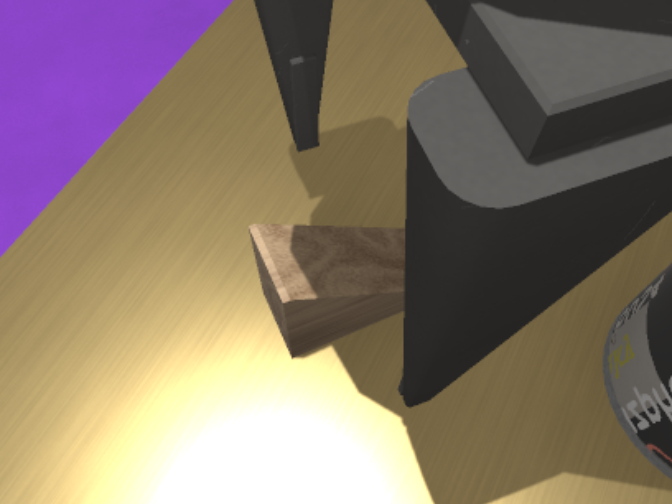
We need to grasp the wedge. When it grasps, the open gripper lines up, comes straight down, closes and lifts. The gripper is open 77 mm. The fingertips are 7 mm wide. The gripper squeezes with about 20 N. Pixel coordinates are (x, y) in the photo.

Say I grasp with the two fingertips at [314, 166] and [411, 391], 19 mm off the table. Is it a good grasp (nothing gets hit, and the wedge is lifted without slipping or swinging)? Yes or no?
Yes
